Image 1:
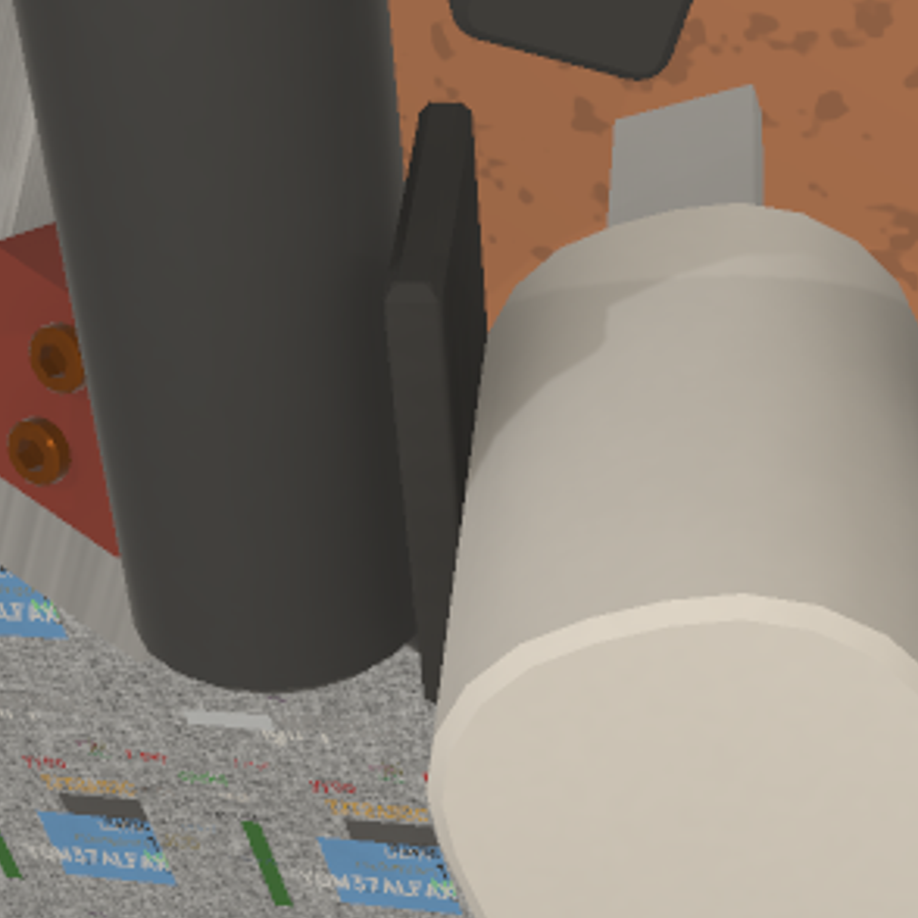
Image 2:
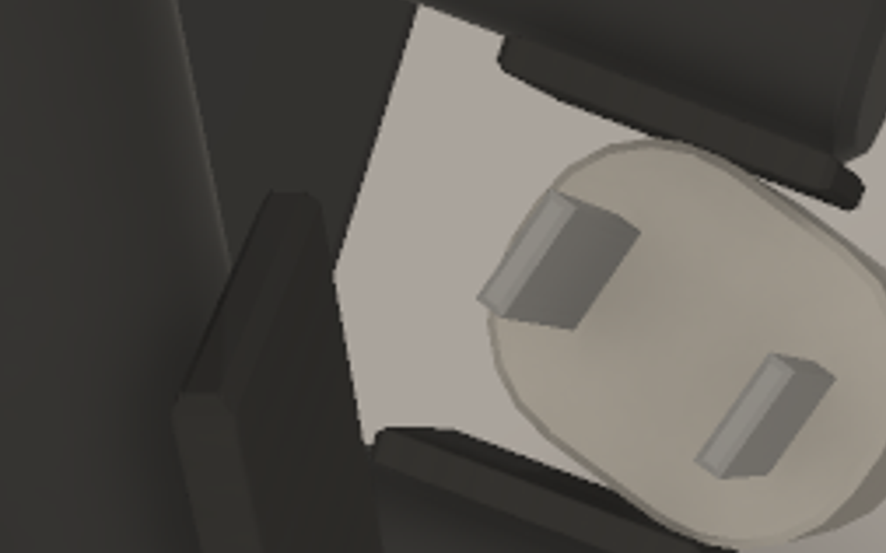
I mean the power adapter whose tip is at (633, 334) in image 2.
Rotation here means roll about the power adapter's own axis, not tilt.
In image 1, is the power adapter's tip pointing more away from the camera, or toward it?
Away
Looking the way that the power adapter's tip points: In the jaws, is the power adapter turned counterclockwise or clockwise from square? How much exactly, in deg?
Counterclockwise, 15.9°
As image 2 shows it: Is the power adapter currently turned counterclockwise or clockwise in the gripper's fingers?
Clockwise
